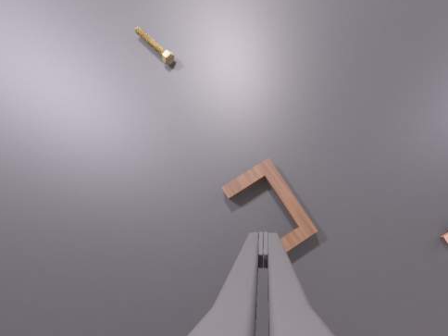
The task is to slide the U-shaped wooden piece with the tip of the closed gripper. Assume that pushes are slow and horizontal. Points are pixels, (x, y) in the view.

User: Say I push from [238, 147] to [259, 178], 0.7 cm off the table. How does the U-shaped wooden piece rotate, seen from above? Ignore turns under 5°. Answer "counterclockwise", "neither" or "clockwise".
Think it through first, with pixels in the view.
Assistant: In the view, it goes mostly down.
The center of mass is at [275, 205].
The push's line passes through the center of mass.
Pushing down, through the center of mass, slides it with almost no turn.
Answer: neither
